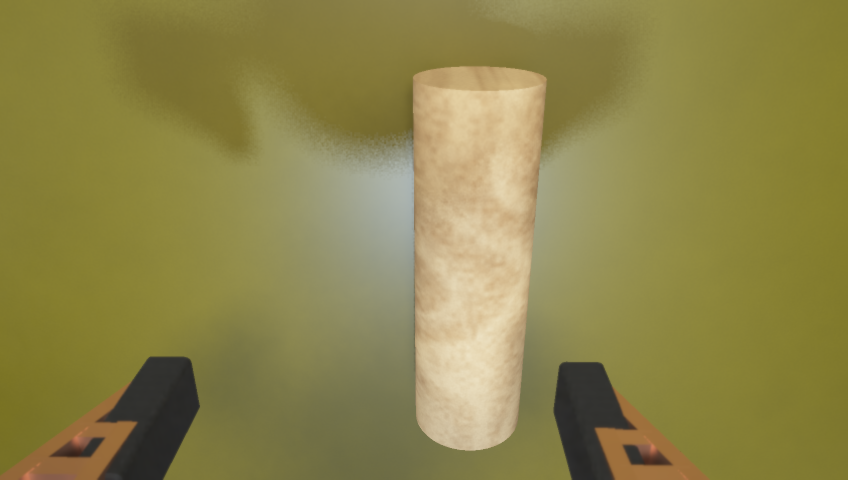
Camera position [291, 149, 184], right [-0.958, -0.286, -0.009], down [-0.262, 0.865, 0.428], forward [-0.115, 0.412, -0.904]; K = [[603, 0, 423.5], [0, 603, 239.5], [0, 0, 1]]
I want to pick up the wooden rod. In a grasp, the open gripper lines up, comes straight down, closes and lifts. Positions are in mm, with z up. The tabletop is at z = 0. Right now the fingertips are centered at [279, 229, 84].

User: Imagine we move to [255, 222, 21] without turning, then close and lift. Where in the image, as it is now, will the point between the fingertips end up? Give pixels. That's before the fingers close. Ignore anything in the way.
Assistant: [474, 251]

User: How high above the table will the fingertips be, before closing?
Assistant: 21 mm

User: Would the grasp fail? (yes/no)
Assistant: no

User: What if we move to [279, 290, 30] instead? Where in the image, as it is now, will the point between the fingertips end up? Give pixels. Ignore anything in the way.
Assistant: [341, 421]
